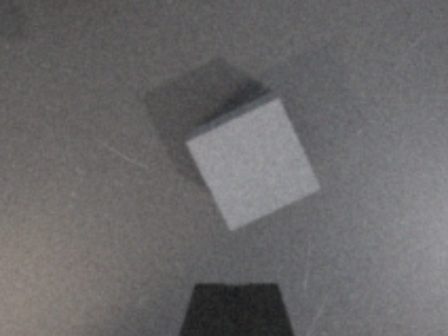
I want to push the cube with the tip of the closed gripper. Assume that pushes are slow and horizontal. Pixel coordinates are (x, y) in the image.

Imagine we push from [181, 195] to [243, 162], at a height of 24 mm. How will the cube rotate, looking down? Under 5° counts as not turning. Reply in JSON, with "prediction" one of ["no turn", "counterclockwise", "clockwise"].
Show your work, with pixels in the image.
In the image, it goes mostly right.
The center of mass is at [252, 156].
The push's line passes through the center of mass.
Pushing right, through the center of mass, slides it with almost no turn.
Answer: {"prediction": "no turn"}
